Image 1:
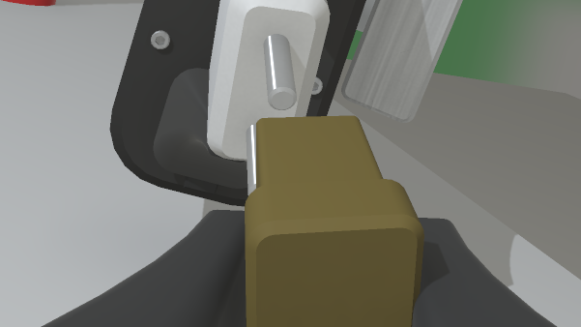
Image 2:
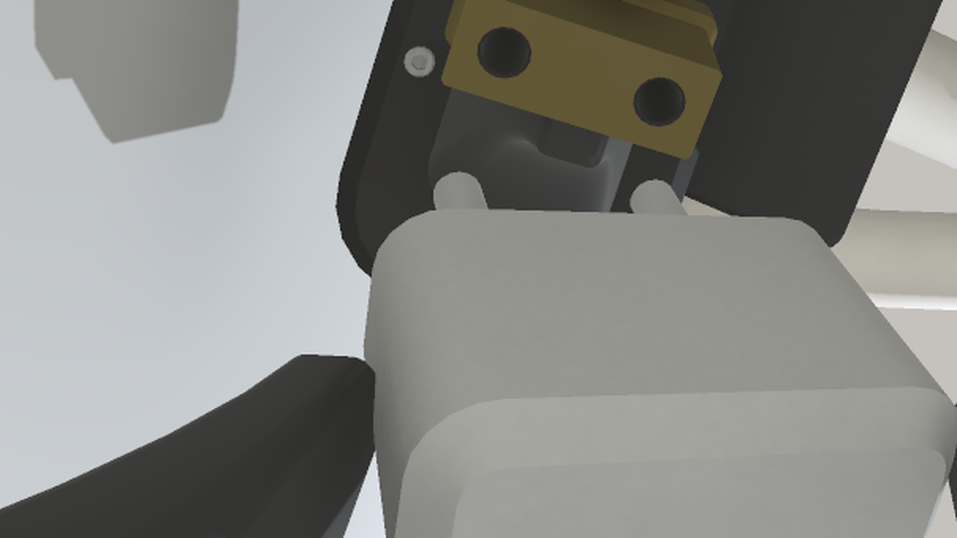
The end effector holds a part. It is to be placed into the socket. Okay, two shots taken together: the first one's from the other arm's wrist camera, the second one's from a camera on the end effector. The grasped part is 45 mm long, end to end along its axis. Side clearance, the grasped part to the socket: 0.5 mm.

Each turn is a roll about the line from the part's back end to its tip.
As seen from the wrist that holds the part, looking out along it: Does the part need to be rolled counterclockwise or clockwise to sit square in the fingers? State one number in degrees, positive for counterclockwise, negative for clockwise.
+10
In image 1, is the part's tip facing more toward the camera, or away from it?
Toward
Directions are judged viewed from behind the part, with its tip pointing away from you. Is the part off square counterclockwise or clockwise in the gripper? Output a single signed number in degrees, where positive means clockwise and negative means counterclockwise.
+10
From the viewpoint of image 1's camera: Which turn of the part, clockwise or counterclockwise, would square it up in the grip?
Clockwise
